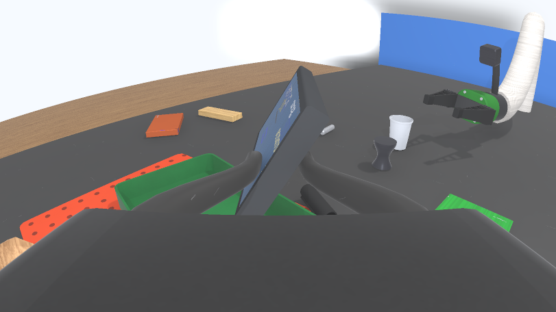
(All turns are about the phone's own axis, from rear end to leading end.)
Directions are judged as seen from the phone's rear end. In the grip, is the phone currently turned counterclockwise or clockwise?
Clockwise
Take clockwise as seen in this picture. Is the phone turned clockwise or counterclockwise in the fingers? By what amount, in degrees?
Clockwise, 31°
